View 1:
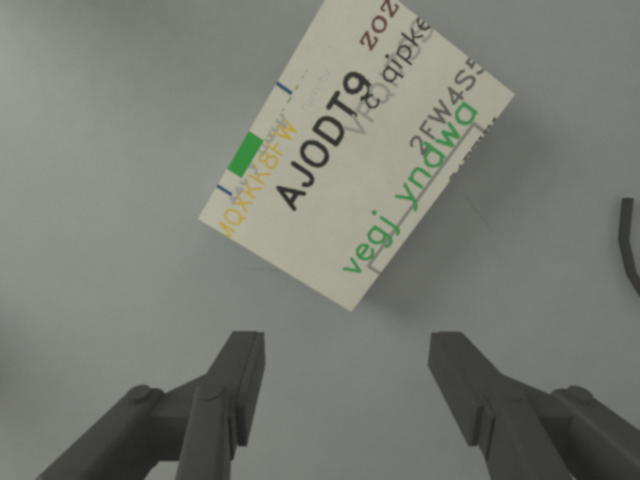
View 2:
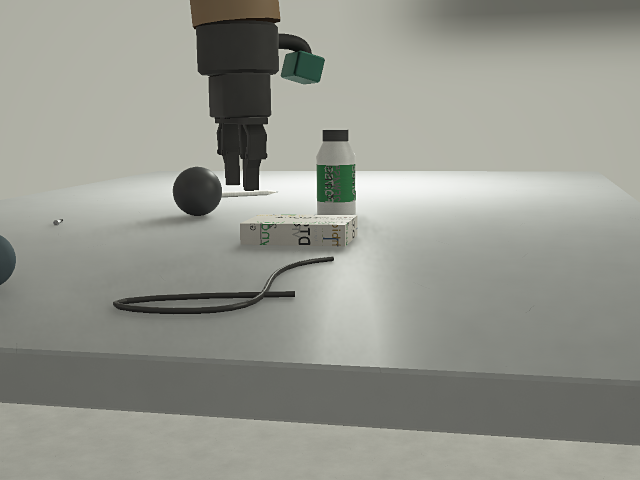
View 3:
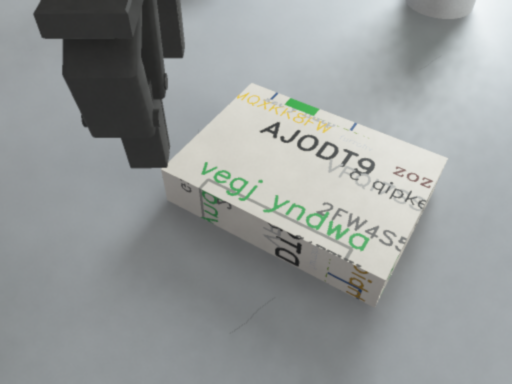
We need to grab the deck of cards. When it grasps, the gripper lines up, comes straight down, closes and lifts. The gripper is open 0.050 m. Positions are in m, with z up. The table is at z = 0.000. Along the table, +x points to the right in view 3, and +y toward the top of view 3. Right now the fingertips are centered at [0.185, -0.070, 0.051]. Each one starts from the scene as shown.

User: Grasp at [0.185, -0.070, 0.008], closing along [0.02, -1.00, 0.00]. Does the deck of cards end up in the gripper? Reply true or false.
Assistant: false

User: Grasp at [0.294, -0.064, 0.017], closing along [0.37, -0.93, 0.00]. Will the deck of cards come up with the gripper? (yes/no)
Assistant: no

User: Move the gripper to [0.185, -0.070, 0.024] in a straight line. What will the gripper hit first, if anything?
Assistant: Nothing
